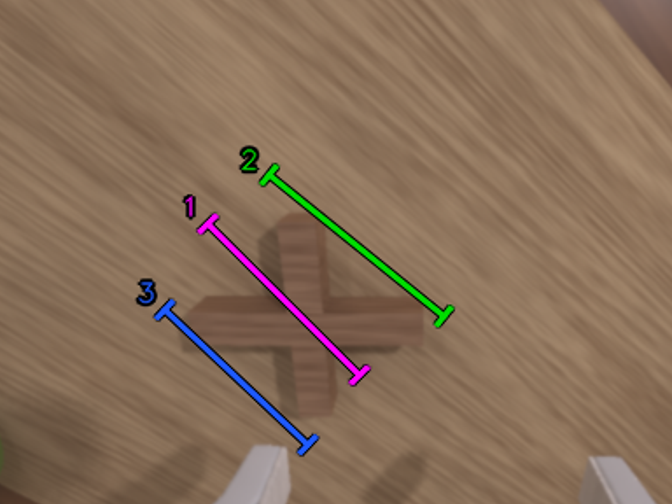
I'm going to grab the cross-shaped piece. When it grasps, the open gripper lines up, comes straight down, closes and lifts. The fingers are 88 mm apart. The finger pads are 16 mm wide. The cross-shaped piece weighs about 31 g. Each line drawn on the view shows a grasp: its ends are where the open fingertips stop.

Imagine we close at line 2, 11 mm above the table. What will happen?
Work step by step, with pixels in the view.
Open fingertips: (269, 174) and (444, 316)
Way in: clear.
The fingers overlap it by 10 mm from their tips.
They meet a corner or a slope.
That's too steep for friction to hold.
Answer: It slips out as the fingers close.
